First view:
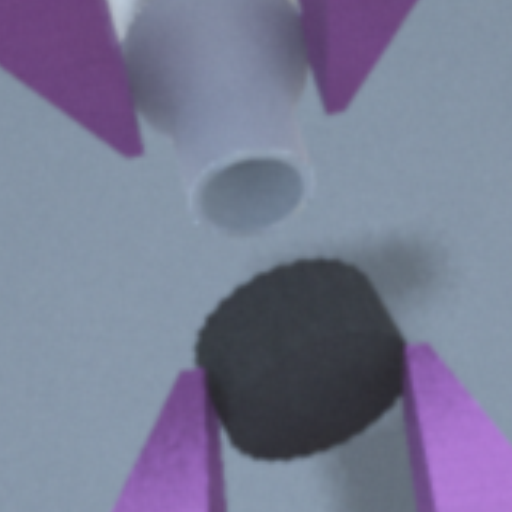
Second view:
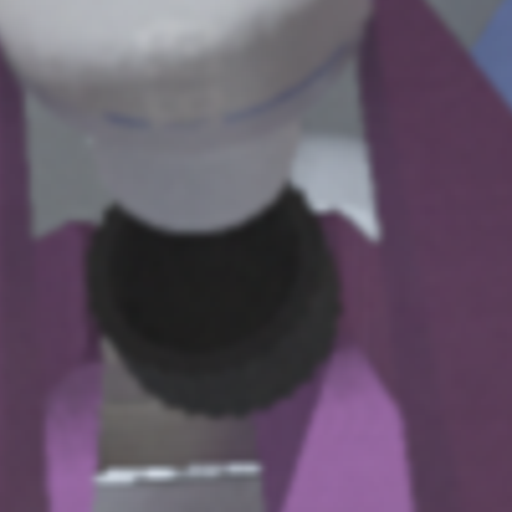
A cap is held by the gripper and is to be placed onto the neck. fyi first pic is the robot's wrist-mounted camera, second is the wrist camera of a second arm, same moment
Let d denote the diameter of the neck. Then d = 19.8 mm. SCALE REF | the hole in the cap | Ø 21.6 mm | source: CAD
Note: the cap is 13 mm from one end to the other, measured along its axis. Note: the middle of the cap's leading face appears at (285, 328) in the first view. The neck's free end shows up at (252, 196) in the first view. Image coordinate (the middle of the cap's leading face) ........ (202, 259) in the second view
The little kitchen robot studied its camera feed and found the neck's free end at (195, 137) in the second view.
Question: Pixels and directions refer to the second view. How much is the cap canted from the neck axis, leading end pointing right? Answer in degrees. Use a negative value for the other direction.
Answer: -10
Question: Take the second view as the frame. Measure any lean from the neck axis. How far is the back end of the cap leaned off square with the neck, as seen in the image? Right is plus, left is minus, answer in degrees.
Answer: 10°
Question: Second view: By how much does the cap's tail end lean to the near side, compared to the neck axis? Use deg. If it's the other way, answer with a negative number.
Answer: 4
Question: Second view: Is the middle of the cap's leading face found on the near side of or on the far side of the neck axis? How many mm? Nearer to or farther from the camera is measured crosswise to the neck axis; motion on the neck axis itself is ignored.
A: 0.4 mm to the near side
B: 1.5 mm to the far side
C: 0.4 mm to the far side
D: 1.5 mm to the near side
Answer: D
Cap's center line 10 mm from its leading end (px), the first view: (313, 382)
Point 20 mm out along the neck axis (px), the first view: (280, 299)
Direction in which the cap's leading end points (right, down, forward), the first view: [-0.39, -0.75, 0.54]
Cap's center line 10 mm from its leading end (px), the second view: (221, 296)
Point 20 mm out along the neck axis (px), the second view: (203, 223)
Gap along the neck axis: 26.1 mm
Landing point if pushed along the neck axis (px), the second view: (191, 152)
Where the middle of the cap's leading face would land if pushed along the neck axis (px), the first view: (248, 190)
